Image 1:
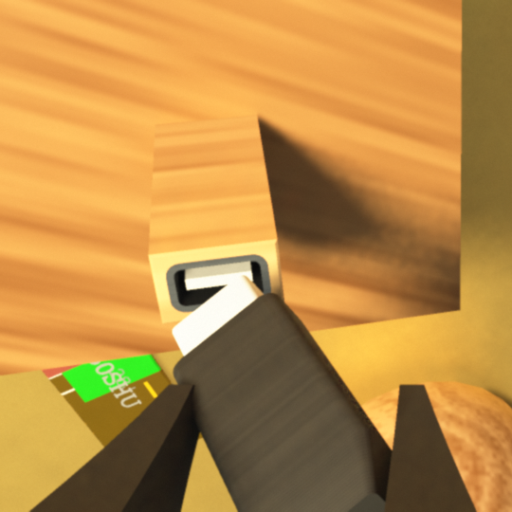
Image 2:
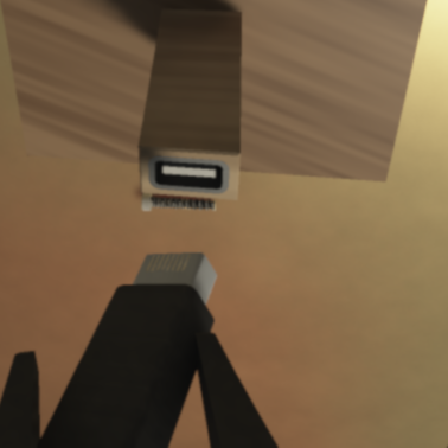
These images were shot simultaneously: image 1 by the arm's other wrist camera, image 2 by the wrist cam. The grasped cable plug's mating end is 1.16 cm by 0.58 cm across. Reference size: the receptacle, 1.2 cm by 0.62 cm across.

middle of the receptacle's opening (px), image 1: (219, 283)
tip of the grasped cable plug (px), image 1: (219, 313)
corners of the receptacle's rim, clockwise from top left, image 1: (172, 270), (259, 259), (264, 295), (179, 307)
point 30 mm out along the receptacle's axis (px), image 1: (228, 423)
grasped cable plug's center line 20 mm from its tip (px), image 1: (274, 407)
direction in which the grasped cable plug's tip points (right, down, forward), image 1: [-0.49, -0.48, 0.73]
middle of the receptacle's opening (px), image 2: (188, 175)
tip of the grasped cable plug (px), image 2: (181, 264)
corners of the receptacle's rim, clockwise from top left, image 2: (154, 160), (223, 165), (222, 189), (155, 184)
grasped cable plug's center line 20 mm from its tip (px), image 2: (134, 372)
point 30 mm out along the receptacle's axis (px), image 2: (174, 328)
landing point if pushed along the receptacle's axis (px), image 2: (187, 195)
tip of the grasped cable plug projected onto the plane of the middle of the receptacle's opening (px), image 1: (215, 252)
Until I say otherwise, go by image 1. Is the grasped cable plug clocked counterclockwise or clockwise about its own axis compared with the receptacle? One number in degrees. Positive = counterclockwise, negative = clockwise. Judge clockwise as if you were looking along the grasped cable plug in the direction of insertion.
28
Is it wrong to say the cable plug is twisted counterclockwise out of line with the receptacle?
No
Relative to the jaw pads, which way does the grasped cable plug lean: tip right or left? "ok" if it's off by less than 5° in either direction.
left
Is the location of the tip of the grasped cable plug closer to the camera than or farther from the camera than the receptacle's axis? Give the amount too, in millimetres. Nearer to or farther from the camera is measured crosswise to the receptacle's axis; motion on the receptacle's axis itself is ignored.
5 mm closer
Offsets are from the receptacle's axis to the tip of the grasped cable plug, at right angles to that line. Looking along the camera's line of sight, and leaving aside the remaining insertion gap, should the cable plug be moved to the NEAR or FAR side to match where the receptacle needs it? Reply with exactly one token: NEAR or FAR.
FAR
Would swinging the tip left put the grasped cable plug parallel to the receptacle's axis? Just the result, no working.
no
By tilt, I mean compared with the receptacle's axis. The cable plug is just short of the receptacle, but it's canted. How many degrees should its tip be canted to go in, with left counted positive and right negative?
-15°
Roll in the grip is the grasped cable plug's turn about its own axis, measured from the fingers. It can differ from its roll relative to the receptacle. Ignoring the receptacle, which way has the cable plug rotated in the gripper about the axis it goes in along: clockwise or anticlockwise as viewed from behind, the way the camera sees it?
anticlockwise
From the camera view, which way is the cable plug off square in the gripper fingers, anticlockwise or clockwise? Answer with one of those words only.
anticlockwise
